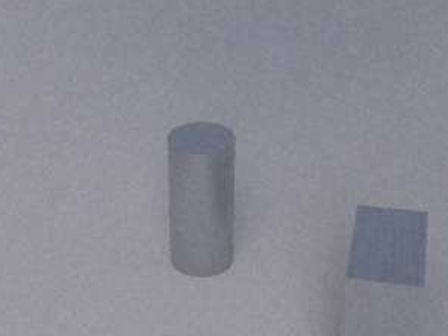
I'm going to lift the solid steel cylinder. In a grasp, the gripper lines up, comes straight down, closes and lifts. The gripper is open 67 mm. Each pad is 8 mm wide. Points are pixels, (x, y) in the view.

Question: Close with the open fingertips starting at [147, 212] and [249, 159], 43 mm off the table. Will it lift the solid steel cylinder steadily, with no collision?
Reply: Yes
